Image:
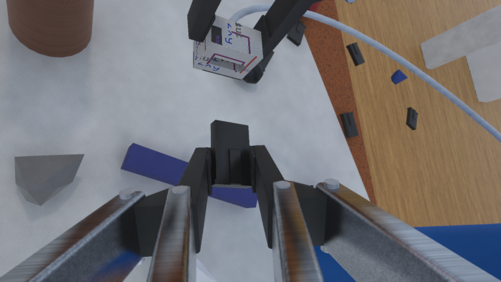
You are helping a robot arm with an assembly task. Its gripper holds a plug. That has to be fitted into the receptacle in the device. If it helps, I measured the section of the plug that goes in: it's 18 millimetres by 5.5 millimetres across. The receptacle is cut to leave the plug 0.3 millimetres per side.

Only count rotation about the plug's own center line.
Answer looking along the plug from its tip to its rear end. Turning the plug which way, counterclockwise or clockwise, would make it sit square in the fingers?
clockwise
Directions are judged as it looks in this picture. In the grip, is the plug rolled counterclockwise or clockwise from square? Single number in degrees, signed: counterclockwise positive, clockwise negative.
-28
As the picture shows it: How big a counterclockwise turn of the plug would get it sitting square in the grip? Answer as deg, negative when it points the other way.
28
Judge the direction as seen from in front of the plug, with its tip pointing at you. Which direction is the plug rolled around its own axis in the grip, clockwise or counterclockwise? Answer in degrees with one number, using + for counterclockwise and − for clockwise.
28
